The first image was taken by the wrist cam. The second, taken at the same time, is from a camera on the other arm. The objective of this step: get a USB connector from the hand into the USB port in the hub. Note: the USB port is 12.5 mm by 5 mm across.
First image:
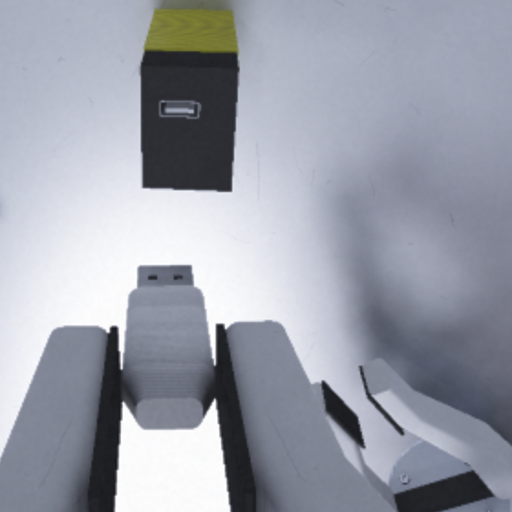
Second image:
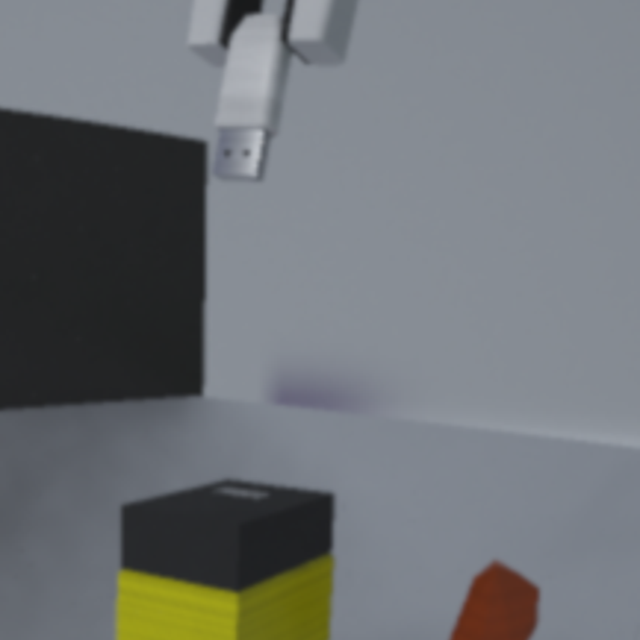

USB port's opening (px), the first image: (179, 109)
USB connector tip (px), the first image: (165, 273)
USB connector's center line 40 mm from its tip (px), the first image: (169, 402)
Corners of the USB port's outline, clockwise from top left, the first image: (160, 101), (198, 103), (198, 116), (160, 115)
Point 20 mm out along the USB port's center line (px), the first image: (177, 137)
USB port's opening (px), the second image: (240, 492)
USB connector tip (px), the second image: (237, 178)
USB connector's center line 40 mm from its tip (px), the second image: (264, 29)
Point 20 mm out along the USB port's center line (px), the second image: (242, 412)
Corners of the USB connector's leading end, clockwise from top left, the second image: (211, 174), (255, 176), (263, 182), (220, 180)
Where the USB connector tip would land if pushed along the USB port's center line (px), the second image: (231, 495)
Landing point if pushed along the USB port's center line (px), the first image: (179, 121)
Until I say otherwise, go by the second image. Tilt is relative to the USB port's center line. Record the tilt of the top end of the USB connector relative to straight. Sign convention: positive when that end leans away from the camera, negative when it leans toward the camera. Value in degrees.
7.3°
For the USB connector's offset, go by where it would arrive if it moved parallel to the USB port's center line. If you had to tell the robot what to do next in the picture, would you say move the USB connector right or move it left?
I'd say move it right.
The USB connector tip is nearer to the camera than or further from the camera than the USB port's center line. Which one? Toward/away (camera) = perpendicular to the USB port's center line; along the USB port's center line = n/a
Nearer
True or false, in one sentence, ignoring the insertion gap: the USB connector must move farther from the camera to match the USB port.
True, it must move farther from the camera.
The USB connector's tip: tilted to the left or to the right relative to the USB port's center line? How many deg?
Left, 9.5°
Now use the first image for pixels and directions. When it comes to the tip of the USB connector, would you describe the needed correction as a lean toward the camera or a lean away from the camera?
Toward
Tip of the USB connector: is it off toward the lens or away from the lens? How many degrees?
Away from the lens, 11.4°
